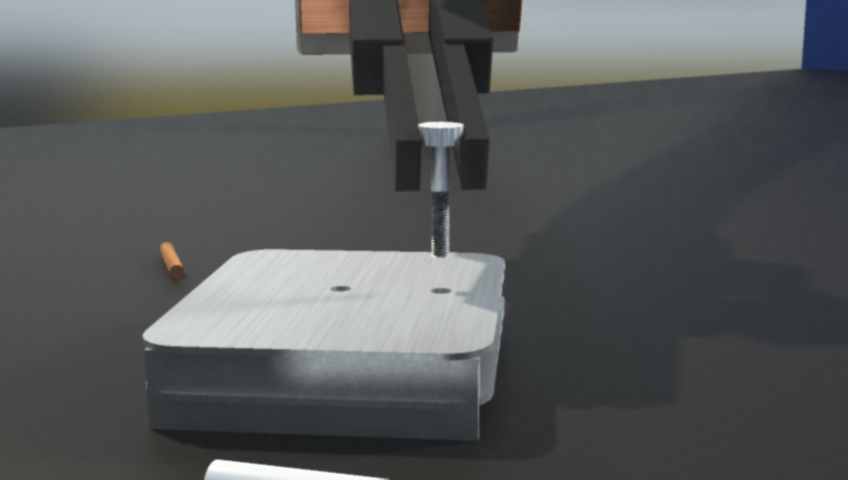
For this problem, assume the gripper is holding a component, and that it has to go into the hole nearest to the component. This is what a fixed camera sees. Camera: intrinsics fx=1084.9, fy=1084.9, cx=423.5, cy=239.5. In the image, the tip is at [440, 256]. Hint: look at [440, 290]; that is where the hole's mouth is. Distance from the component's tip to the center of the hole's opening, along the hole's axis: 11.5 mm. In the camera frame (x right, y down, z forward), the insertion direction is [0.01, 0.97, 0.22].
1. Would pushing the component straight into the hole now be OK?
Yes. It's lined up and straight, so slide it straight in.
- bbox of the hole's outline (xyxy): [430, 287, 451, 293]
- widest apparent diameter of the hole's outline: 22 px
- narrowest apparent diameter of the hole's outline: 6 px
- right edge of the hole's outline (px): [451, 290]
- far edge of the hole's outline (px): [440, 287]
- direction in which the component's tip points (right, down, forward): [0.00, 0.97, 0.23]
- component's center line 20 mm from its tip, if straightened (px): [440, 195]
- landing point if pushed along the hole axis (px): [440, 290]
